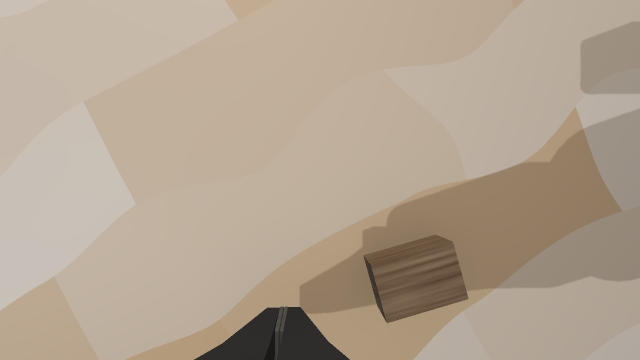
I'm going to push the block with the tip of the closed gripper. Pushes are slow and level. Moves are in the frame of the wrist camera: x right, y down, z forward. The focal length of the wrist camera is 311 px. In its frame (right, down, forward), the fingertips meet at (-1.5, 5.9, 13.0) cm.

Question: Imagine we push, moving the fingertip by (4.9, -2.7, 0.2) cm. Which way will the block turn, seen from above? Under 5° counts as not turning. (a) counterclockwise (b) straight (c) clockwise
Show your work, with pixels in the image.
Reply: The push goes from (284, 321) to (399, 256).
In the image, it goes mostly right.
The center of mass is at (412, 275). Projected to the push's height, it's at (416, 278).
The push's line passes above the center of mass.
Pushing right, above the center of mass, turns it clockwise.
Answer: c
